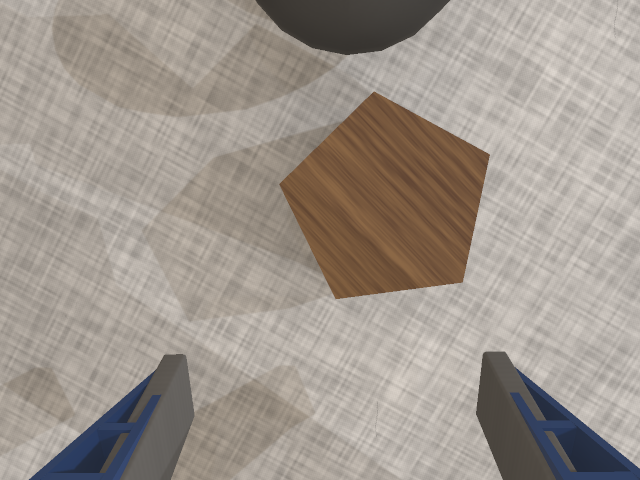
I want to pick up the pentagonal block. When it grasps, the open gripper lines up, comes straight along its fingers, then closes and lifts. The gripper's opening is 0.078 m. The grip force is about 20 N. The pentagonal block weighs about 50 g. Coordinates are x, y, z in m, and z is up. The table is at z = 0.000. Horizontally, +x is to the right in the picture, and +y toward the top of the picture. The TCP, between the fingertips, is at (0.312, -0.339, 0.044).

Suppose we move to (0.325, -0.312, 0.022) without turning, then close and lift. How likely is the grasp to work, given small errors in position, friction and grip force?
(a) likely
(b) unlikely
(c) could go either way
a

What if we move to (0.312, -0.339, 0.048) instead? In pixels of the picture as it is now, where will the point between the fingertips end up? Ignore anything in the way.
(333, 391)

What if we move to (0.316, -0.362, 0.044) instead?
(348, 464)

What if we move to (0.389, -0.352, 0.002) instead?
(548, 375)

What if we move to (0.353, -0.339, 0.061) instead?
(510, 415)

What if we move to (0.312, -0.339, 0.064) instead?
(334, 419)
